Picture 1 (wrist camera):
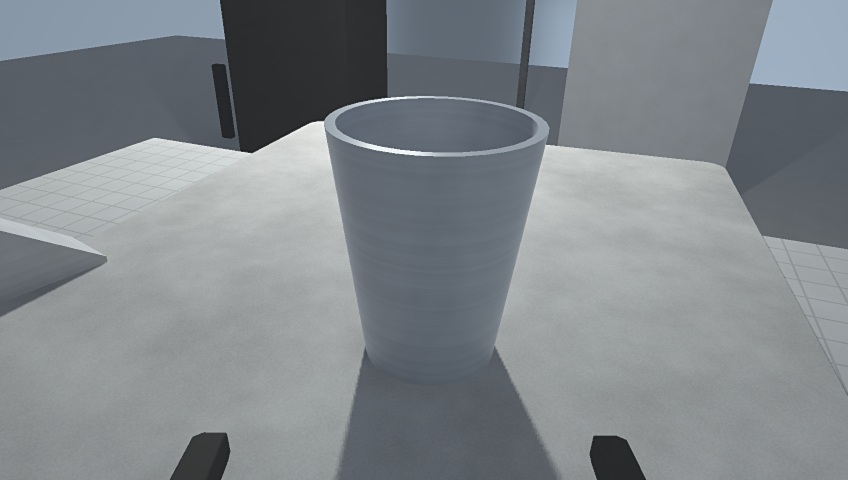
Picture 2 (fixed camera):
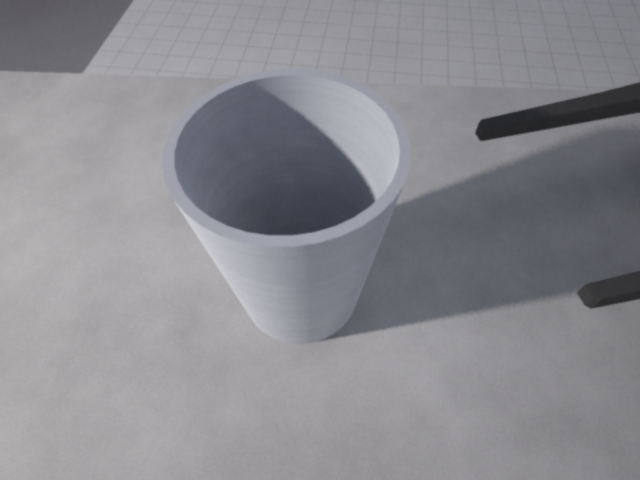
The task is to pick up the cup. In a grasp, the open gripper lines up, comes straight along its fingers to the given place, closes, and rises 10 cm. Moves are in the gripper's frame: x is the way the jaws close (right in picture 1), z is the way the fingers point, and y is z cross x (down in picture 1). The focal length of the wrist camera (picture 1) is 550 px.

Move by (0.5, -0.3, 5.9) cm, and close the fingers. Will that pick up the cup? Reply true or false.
false

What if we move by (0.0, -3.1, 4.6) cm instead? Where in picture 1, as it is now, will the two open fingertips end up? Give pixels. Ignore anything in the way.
(264, 225) and (561, 229)
